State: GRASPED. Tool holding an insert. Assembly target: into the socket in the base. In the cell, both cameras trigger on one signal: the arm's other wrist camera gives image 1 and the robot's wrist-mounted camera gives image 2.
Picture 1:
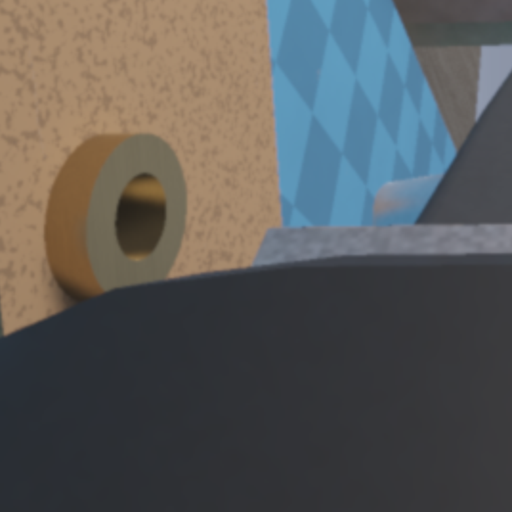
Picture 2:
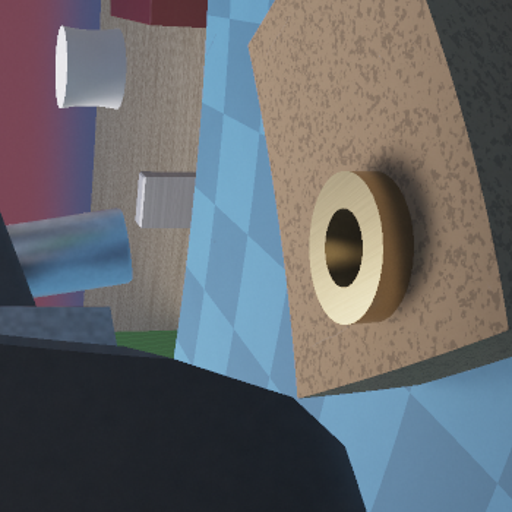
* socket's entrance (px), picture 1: [142, 216]
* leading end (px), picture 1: [389, 221]
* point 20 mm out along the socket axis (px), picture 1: [274, 214]
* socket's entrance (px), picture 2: [343, 247]
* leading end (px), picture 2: [125, 244]
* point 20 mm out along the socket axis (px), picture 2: [230, 250]
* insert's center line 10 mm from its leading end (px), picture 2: [58, 255]
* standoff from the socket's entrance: 37.0 mm
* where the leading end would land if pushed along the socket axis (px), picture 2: [346, 241]
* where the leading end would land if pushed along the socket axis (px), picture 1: [145, 223]

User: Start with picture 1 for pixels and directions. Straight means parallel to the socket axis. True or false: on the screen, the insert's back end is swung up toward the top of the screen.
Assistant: True

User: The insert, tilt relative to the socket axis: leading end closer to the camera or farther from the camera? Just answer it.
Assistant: farther

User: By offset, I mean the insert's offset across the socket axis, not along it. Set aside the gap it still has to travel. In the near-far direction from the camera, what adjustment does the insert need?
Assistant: Move it nearer the camera.

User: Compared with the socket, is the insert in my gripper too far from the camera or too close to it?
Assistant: It's too far from the camera.
